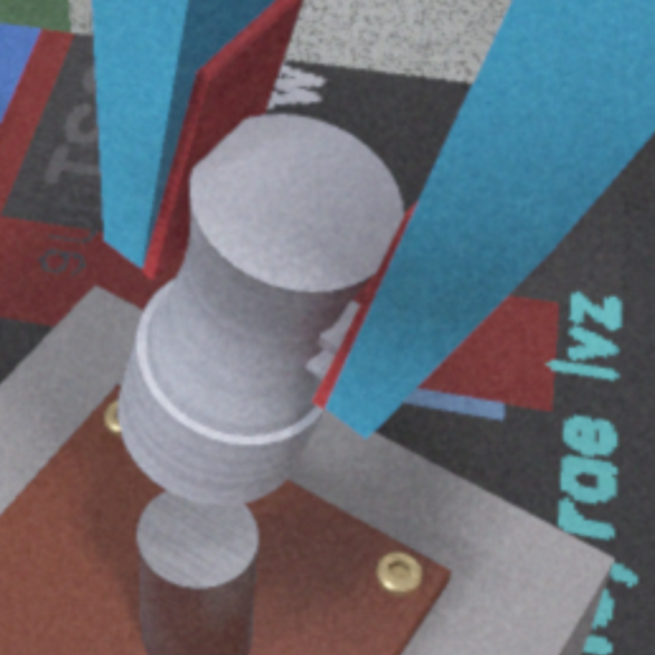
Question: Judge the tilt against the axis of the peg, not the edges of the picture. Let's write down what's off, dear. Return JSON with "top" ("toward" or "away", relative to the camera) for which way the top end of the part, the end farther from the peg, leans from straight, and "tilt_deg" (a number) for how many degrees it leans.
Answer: {"top": "toward", "tilt_deg": 9}

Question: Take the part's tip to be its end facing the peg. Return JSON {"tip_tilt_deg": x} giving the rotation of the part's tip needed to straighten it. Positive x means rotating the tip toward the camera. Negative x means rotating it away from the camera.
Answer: {"tip_tilt_deg": 9}

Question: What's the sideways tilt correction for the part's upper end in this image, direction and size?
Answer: Left, 10°

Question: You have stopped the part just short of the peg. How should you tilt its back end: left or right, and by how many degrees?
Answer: Left, 10°

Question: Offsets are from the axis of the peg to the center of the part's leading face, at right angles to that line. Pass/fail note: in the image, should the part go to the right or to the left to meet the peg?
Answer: To the left

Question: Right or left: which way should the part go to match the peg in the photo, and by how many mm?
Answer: Left, 1.7 mm
